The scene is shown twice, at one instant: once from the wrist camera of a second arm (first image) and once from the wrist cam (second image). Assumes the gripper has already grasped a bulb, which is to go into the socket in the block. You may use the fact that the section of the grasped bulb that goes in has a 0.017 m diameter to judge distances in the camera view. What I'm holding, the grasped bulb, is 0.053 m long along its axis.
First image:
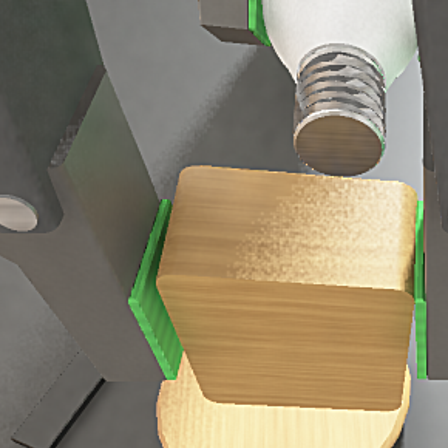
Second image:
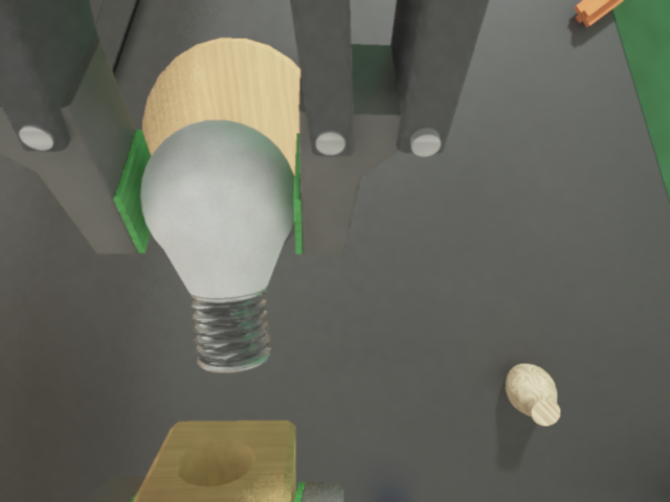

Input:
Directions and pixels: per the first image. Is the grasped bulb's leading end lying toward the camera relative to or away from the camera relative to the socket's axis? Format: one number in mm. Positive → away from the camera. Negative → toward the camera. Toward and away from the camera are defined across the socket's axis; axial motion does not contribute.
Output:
2

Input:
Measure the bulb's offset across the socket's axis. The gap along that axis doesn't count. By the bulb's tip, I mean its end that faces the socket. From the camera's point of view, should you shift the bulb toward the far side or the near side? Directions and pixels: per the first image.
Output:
The near side

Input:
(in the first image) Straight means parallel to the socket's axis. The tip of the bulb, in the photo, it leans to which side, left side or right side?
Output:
right
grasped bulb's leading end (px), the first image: (339, 147)
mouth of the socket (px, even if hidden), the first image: (300, 247)
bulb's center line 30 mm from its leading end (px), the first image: (343, 34)
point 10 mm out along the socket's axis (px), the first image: (306, 199)
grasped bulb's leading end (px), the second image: (234, 358)
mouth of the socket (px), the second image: (216, 461)
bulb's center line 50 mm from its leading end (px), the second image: (217, 133)
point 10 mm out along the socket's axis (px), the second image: (214, 422)
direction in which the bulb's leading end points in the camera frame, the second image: [0.03, 0.98, 0.21]
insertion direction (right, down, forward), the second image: [-0.02, 0.98, 0.20]
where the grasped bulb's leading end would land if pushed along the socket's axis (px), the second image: (236, 454)
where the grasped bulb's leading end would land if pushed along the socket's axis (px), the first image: (328, 258)

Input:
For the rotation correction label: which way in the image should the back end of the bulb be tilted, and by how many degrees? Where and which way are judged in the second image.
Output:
Right, 3°

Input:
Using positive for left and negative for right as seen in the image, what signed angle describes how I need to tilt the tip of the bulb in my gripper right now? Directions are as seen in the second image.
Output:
3°
